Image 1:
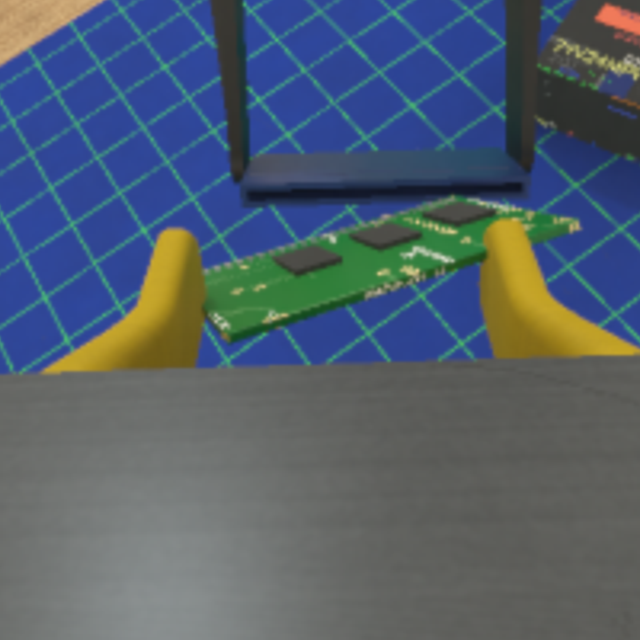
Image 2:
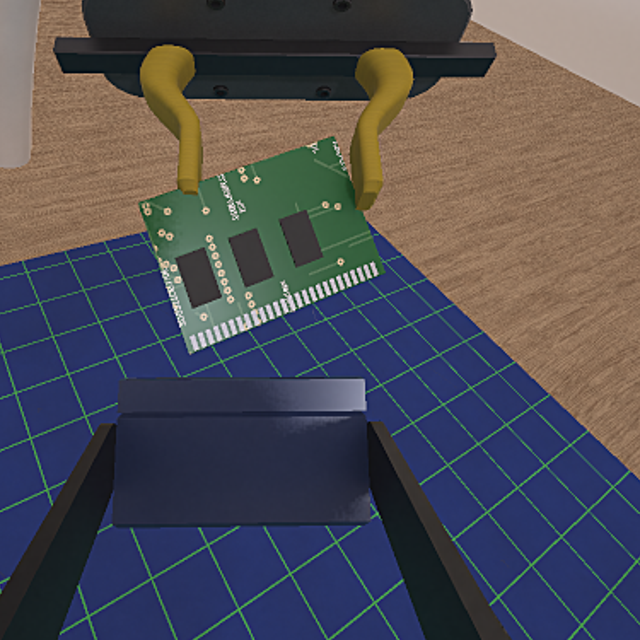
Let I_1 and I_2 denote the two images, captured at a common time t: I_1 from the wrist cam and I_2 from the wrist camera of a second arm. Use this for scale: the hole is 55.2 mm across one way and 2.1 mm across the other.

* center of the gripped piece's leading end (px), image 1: (324, 238)
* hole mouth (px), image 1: (385, 191)
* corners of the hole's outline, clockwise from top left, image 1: (248, 190), (522, 182), (522, 193), (248, 201)
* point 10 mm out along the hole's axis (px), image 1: (389, 204)
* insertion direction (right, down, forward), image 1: [-0.03, -0.36, 0.93]
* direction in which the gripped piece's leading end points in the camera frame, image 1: [-0.36, -0.20, 0.91]
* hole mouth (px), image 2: (242, 378)
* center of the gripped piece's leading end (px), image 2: (291, 311)
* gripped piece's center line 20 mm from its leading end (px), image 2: (264, 237)
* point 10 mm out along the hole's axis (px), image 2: (242, 334)
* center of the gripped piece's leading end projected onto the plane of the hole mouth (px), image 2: (292, 375)
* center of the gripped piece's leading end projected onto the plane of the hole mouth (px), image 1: (324, 215)

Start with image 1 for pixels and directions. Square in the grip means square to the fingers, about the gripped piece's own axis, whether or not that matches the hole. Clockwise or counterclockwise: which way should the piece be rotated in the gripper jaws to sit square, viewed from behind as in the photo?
Clockwise

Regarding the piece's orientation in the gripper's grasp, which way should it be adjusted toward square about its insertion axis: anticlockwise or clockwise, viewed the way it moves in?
Clockwise

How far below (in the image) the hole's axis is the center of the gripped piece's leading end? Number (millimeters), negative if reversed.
+4.8

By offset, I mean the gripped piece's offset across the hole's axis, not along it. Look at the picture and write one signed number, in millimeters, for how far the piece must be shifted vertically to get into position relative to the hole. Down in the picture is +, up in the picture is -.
-4.8 mm

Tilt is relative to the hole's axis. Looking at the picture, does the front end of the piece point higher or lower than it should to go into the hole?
lower

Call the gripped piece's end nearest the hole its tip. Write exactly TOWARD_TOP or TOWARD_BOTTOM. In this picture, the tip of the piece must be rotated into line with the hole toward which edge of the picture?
TOWARD_TOP

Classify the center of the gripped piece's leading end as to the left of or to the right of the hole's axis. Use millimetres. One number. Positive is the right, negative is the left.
-12.3

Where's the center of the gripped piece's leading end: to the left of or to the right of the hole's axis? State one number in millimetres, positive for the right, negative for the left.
-12.3

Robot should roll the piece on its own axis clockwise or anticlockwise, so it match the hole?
clockwise

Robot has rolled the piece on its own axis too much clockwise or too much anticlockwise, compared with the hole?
anticlockwise
